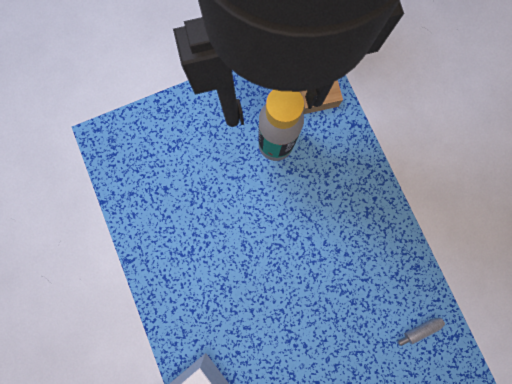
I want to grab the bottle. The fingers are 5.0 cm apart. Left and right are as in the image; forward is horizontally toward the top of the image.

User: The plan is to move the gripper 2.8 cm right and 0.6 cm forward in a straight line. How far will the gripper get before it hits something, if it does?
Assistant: About 2.0 cm
